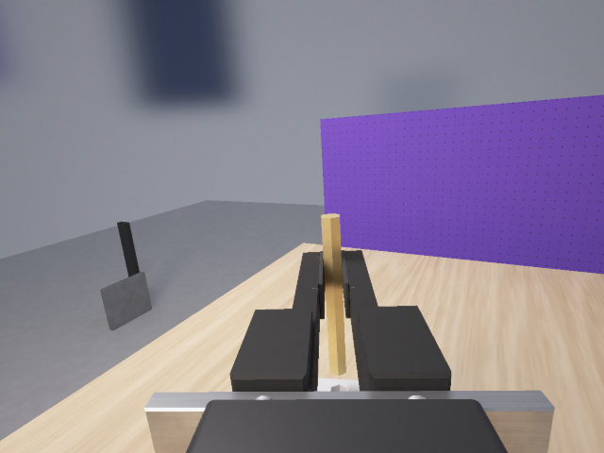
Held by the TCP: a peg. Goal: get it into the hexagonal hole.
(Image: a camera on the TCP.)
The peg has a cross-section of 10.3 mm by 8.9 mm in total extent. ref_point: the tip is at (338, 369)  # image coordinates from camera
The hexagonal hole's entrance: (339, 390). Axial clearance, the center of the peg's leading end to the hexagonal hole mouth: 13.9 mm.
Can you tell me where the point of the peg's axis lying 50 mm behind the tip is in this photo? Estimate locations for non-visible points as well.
(333, 286)
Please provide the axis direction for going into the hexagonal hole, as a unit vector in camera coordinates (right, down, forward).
[0.07, 0.96, 0.27]
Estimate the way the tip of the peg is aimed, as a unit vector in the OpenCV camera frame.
[0.07, 0.96, 0.25]
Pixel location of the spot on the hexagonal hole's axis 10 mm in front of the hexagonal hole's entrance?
(338, 375)
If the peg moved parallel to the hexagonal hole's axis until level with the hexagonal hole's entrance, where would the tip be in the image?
(338, 390)
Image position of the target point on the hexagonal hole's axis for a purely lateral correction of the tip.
(338, 369)
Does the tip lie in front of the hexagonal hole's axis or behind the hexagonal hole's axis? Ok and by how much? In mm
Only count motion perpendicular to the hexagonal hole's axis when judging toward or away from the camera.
behind, 0.1 mm
